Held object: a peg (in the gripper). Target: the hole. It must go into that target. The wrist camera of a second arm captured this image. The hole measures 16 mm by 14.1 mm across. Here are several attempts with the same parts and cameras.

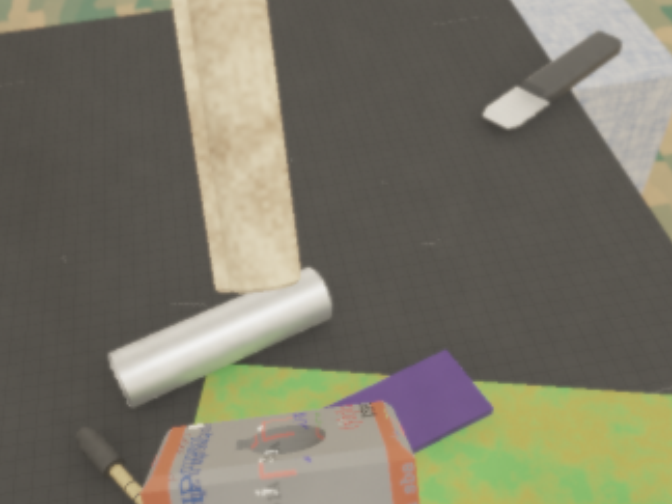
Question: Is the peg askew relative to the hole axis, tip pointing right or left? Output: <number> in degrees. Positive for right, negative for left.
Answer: 0
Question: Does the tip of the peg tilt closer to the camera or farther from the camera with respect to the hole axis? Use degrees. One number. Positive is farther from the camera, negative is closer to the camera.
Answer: 0
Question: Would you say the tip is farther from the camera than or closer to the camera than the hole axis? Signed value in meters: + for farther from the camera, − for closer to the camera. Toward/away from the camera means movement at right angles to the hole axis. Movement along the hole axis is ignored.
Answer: 0.0000
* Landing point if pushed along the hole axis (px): (286, 438)

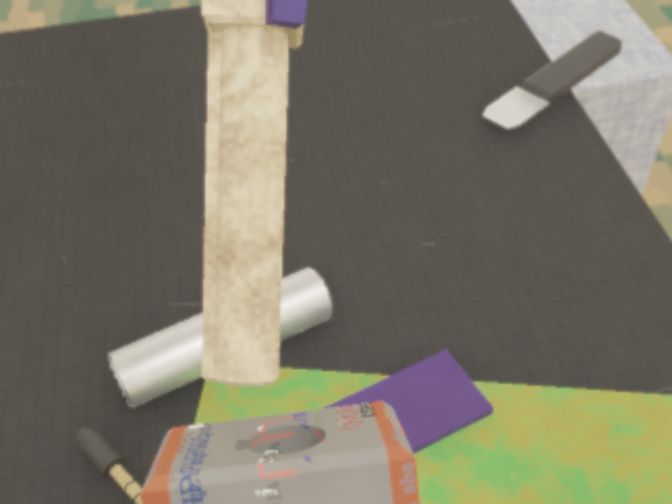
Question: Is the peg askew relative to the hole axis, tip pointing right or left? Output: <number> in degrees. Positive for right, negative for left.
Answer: -10
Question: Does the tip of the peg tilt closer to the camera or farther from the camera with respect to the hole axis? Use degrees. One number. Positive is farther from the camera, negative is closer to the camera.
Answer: -5
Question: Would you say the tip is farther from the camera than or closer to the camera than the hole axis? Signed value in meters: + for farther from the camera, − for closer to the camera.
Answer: 0.0125
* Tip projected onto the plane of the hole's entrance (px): (251, 421)
